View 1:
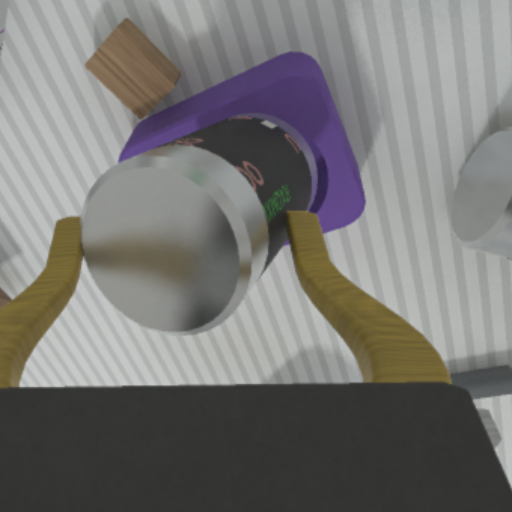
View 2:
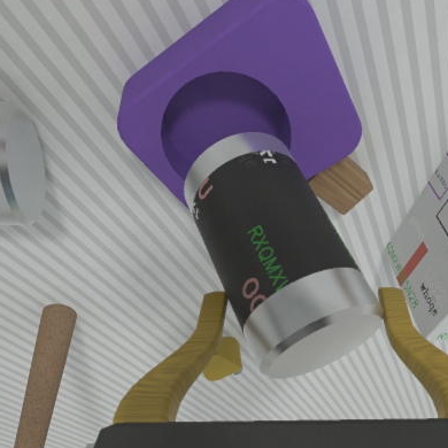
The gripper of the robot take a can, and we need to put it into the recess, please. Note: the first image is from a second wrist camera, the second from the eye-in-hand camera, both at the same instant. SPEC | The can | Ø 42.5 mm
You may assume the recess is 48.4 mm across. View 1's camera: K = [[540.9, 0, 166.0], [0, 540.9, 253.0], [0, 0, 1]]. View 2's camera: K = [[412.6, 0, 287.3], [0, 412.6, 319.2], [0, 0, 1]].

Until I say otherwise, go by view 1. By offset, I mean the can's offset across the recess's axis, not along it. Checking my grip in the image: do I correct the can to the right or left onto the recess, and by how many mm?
Right, 1.8 mm
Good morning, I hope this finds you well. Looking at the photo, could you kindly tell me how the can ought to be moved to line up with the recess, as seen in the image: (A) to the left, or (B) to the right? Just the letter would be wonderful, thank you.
B
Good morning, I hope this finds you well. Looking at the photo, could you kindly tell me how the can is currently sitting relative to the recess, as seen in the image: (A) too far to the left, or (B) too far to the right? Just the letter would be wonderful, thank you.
A
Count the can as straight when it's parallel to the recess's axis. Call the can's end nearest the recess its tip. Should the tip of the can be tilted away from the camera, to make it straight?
No
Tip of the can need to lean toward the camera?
Yes
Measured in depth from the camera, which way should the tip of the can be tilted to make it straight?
Toward the camera
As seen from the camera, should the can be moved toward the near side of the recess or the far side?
far
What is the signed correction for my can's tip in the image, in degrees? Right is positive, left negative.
-15°
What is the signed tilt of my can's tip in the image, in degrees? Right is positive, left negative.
15°
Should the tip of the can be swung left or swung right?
It should be swung left.
